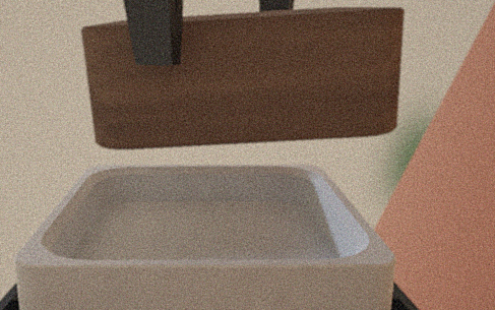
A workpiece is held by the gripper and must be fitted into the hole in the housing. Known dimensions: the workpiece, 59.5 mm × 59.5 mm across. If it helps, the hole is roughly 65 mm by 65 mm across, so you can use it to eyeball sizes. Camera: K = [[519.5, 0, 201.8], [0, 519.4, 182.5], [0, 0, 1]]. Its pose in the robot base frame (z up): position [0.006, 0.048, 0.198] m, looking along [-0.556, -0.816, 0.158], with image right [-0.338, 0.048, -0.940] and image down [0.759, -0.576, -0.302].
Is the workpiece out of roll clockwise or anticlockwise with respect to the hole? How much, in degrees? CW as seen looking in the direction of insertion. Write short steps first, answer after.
Across its leading end, its midline runs from [114, 119] to [363, 106]
Matched to the hole, that would run from [114, 120] to [363, 105]
So it's rolled about 1° clockwise
Answer: Clockwise, 1°
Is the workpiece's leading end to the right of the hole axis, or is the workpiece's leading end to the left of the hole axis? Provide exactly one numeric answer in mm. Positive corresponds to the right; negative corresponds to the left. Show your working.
Leading end at [238, 113], hole at [204, 201]
Gap along the axis ≈ 22.6 mm
Pushed straight in, it lands at [236, 202]
Its miss has a component of 32.2 px to the right
Scale that way ≈ 3.96 px/mm
Offset = 32.2 / 3.96 = 8.1 mm
Answer: 8.1
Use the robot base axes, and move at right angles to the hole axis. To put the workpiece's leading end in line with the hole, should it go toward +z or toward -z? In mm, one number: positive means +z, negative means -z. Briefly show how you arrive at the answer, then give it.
Move to the right ≈ -8.1 mm, along [-0.31, 0.07, -0.95]
Move away from the viewer ≈ 0.8 mm, along [-0.76, -0.61, 0.20]
z: -8.1 × -0.95 + 0.8 × 0.2 = 7.9 mm
Answer: 7.9
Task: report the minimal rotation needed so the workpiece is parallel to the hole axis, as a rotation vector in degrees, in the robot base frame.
[-2, -2, 3]
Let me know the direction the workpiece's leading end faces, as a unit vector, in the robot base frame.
[0.52, -0.80, -0.29]
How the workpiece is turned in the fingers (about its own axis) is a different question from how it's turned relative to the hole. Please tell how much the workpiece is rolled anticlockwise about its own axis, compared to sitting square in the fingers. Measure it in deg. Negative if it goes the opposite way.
23
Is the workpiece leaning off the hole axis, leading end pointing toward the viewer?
No
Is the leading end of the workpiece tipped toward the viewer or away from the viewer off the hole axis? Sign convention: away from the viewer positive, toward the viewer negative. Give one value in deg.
2
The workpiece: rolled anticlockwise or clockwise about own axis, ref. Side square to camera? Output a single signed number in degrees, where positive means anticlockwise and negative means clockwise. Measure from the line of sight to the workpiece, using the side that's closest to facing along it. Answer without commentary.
3
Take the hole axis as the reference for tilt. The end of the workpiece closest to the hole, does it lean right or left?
It leans right.
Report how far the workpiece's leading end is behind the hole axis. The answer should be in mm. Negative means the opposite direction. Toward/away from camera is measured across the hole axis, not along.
-0.8
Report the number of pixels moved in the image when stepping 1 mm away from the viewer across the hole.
1.3
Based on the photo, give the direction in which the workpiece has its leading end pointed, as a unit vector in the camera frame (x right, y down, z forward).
[0.06, 0.95, 0.32]
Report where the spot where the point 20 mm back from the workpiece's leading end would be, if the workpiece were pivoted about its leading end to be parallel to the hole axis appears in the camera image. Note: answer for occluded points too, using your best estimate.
[239, 25]
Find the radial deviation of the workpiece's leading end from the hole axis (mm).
8.2 mm
